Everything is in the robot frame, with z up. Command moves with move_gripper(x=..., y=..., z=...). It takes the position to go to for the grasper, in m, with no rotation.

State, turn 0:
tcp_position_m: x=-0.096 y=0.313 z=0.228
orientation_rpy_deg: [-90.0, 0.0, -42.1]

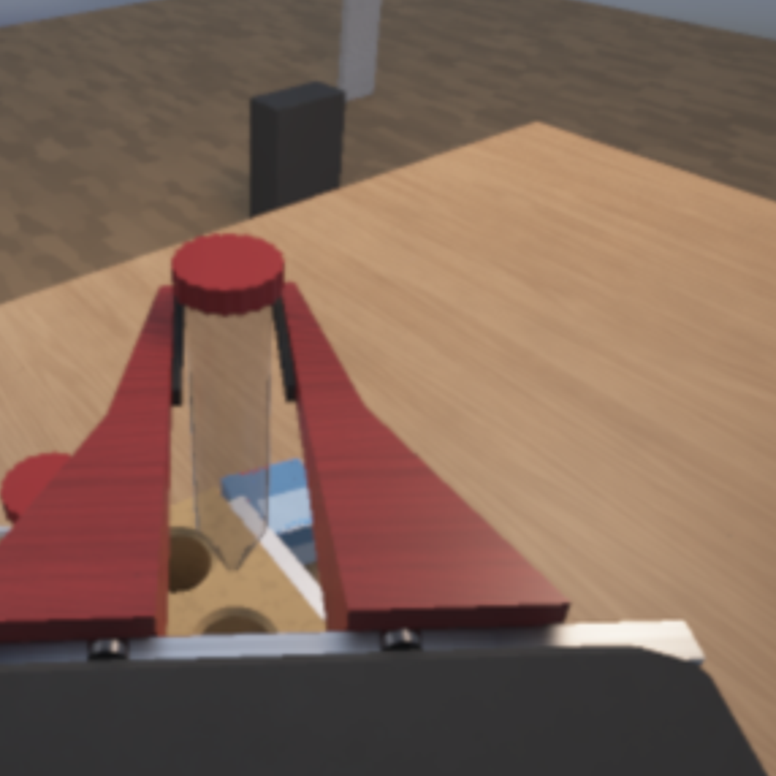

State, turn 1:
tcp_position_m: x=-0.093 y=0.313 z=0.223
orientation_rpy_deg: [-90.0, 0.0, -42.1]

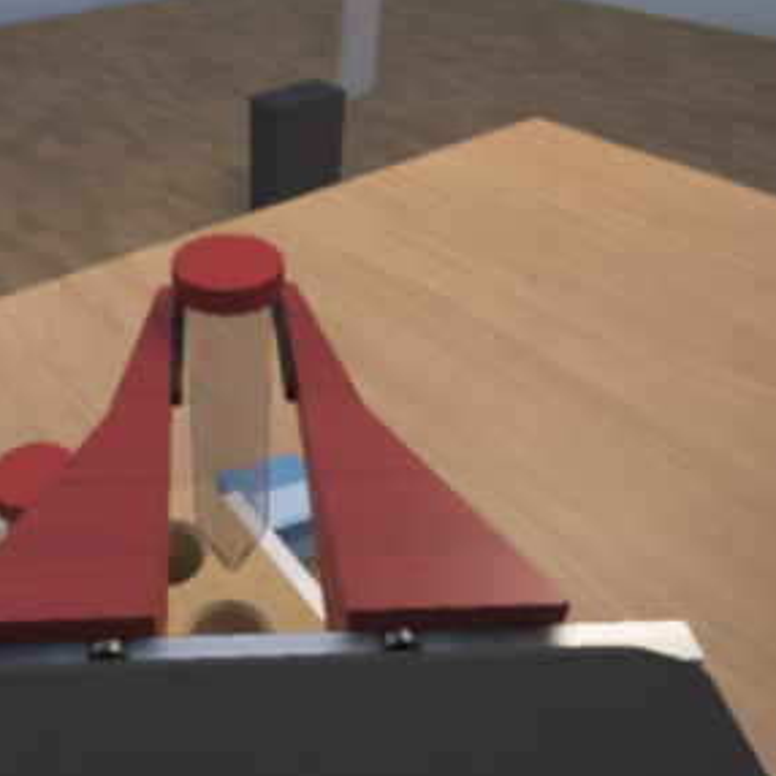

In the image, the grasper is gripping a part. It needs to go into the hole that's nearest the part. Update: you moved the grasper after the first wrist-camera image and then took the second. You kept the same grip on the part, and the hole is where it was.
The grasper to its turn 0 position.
move_gripper(x=-0.096, y=0.313, z=0.228)
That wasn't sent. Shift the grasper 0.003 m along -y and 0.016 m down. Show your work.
Now at x=-0.093 y=0.313 z=0.223
Move by x=0.000 y=-0.003 z=-0.016
x: -0.093 + 0.000 = -0.093
y: 0.313 - 0.003 = 0.310
z: 0.223 - 0.016 = 0.207
So: move_gripper(x=-0.093, y=0.310, z=0.207)
